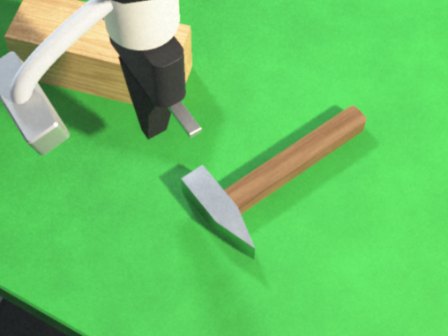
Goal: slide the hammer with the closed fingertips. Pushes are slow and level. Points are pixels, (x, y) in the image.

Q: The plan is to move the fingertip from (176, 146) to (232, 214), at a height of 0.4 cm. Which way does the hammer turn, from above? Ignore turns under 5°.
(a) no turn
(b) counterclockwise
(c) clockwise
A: a
